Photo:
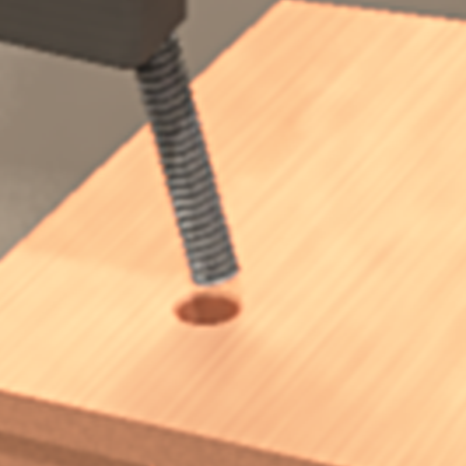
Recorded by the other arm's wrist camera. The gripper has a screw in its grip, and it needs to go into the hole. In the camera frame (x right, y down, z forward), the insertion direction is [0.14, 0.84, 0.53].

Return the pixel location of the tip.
(216, 277)

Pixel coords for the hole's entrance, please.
(208, 307)

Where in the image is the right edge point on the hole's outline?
(239, 305)

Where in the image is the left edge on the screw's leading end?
(191, 283)

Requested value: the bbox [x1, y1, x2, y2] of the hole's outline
[176, 291, 239, 323]

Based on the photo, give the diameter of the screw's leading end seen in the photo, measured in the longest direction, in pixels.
52 px

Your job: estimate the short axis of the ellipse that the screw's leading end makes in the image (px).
19 px

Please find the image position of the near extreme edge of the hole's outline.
(209, 323)

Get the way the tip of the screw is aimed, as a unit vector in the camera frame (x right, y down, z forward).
[0.31, 0.87, 0.38]

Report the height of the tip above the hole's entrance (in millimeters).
2.9 mm

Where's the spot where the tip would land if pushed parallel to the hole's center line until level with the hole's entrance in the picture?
(218, 309)

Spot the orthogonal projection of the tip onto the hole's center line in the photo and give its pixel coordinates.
(205, 275)

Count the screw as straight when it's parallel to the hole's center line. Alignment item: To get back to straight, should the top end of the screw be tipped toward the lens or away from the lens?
The top end should be tipped 7° toward the lens.

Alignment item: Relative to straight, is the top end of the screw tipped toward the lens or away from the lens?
The top end is tipped 7° away from the lens.

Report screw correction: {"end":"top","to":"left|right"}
{"end":"top","to":"right"}

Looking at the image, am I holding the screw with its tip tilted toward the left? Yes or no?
No

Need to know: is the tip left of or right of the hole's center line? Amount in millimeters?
Right, 0.8 mm
